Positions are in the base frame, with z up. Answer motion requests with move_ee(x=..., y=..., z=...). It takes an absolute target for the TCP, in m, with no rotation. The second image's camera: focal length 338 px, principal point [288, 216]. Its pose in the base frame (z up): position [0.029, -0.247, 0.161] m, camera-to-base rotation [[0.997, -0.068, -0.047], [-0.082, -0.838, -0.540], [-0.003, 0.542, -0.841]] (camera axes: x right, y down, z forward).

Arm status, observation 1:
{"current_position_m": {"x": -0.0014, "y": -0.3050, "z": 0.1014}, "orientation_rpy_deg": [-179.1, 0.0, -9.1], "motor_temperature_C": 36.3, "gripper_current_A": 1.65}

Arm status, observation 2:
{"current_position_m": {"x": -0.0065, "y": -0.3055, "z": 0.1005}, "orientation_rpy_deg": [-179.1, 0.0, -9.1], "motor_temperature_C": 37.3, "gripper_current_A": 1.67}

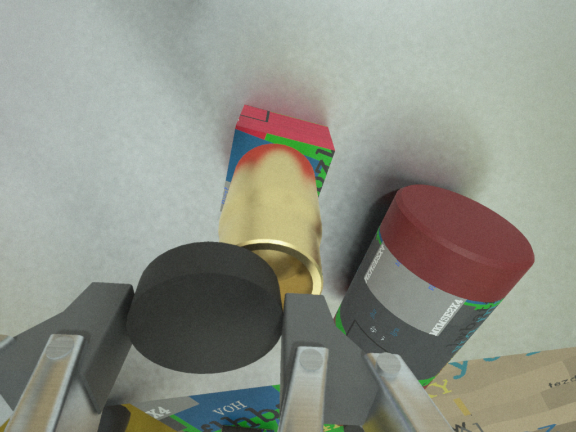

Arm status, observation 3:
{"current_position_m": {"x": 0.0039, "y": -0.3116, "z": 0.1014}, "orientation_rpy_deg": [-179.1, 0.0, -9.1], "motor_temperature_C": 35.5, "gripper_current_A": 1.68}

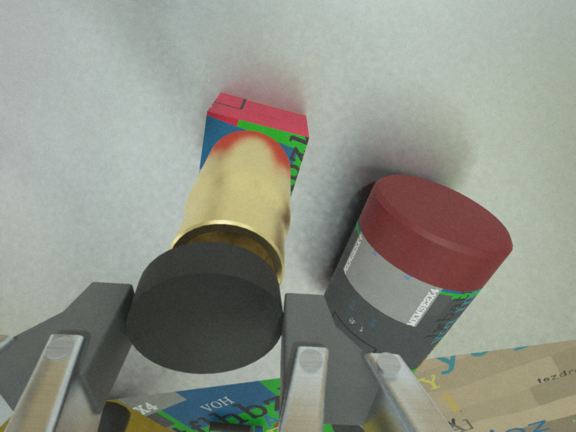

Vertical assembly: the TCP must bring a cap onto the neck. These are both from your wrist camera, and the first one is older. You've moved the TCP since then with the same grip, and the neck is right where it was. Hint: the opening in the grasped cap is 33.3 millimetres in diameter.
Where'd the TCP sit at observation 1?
{"x": -0.0014, "y": -0.3050, "z": 0.1014}
